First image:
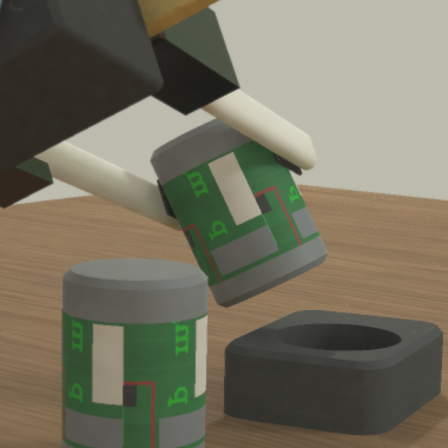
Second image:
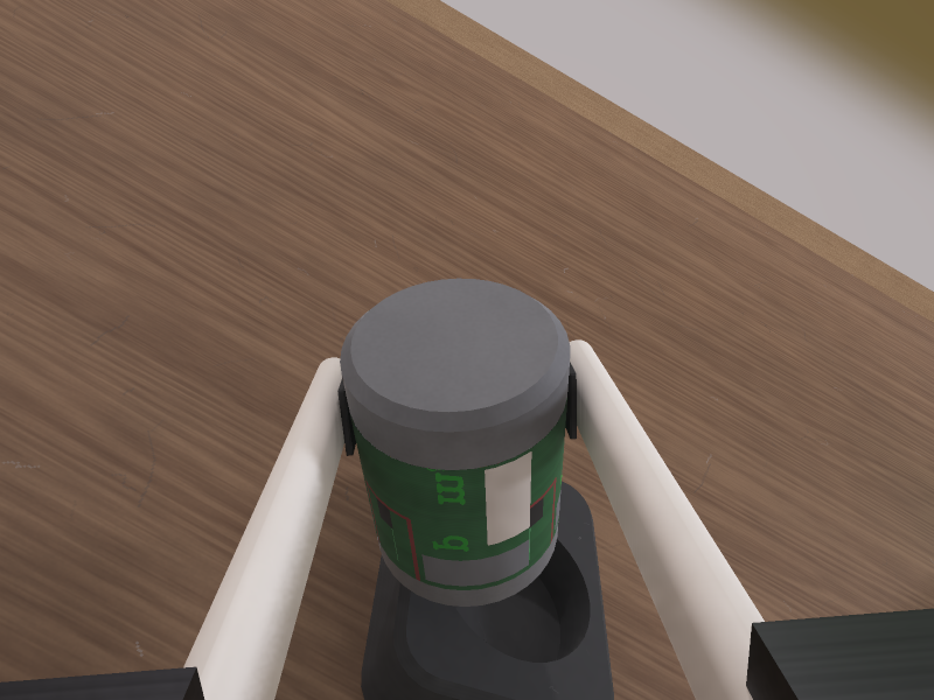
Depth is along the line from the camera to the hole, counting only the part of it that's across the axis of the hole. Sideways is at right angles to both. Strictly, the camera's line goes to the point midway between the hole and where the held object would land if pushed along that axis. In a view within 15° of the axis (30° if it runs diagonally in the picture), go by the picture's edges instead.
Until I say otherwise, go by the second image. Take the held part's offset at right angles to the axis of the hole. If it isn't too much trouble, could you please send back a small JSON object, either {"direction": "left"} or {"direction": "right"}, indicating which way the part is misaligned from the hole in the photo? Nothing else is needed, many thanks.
{"direction": "left"}

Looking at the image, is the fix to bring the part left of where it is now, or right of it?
The fix is to bring it right.

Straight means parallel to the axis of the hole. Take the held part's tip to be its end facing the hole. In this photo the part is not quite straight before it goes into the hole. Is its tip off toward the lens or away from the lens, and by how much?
Away from the lens, 18°

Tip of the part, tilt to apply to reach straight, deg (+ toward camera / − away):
18°

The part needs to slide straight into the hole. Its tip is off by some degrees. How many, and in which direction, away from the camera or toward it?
18 degrees, away from the camera.

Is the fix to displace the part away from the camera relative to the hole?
Yes

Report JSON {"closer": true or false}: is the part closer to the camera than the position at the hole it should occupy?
{"closer": true}

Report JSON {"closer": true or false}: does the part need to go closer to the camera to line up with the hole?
{"closer": false}

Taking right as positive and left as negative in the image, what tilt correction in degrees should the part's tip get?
-22°
